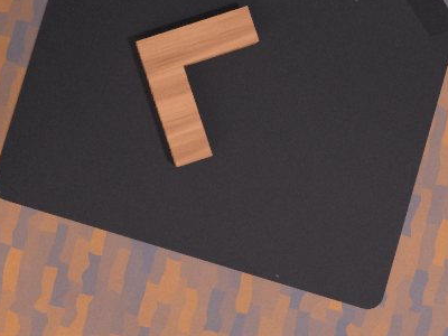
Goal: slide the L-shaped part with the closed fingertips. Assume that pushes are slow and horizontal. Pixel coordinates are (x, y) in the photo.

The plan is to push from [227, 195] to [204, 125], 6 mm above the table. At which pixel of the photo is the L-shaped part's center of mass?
[188, 75]

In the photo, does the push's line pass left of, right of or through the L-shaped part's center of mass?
Through it

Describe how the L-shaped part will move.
It slides along with almost no turn.
